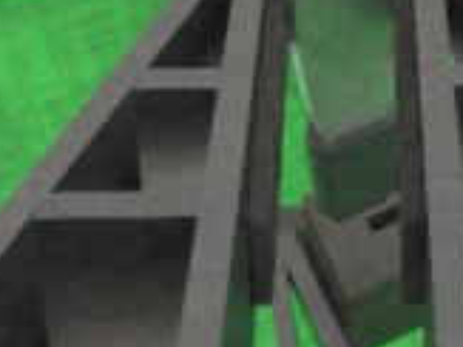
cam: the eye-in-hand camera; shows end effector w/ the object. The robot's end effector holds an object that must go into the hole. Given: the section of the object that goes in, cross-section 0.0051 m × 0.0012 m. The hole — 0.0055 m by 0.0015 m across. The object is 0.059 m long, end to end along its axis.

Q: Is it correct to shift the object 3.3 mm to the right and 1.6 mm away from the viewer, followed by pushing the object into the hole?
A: Yes. It's already straight, so go ahead.
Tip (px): (359, 206)
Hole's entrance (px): (395, 213)
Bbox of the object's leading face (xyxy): [330, 189, 387, 224]
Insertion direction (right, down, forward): [0.01, 0.54, 0.84]
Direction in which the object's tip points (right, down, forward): [0.02, 0.52, 0.85]
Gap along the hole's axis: 7.2 mm
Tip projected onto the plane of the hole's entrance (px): (360, 231)
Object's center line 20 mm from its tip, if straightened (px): (354, 125)
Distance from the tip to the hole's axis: 3.7 mm
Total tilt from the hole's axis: 1°
